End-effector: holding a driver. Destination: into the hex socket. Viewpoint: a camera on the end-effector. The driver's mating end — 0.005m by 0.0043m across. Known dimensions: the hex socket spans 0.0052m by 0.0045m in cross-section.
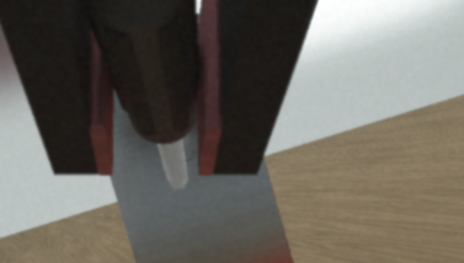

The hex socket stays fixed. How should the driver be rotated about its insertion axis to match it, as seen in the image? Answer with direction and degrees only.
counterclockwise 16.3 degrees

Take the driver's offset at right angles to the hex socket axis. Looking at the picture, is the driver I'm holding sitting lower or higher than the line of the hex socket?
lower

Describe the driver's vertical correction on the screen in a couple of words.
Move it up

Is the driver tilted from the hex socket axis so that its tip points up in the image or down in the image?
down

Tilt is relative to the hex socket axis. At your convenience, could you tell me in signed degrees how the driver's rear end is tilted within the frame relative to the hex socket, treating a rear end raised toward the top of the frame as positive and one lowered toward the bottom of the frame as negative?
+14.9°

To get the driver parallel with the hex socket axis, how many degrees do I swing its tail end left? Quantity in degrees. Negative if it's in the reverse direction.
-2.0

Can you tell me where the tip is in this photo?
x=178, y=180

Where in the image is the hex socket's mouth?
x=184, y=152

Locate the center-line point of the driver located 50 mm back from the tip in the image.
x=166, y=127

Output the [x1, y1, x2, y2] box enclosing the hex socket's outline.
[174, 142, 194, 162]

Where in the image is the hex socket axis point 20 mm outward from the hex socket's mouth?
x=184, y=155

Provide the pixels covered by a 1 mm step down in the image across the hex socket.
4.0

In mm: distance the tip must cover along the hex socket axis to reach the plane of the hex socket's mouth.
Can't tell exactly from nearly end-on: about 0 to 21 mm. A side view would help.

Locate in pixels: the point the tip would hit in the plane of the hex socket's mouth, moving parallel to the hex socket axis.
x=178, y=178
